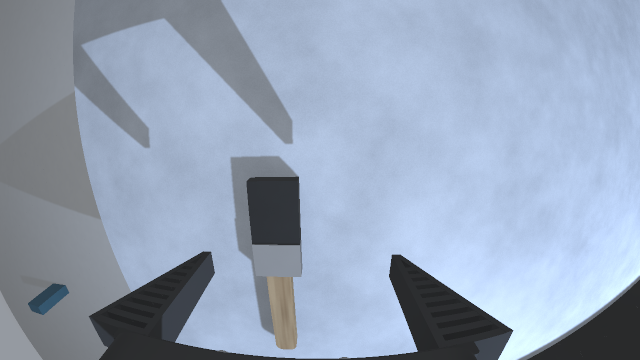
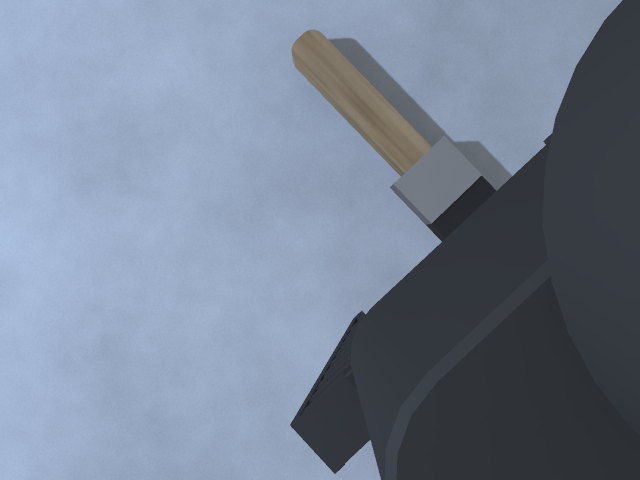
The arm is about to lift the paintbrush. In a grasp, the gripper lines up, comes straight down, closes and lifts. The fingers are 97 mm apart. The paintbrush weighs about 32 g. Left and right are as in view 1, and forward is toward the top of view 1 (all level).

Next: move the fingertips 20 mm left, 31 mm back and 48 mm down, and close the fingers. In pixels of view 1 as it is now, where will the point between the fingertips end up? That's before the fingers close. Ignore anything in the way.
[278, 268]

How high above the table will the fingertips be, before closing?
7 mm

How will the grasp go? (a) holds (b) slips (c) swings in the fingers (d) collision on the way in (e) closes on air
a

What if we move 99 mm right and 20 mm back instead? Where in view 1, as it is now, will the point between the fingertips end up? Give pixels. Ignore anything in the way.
[463, 285]

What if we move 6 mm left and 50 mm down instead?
[296, 229]
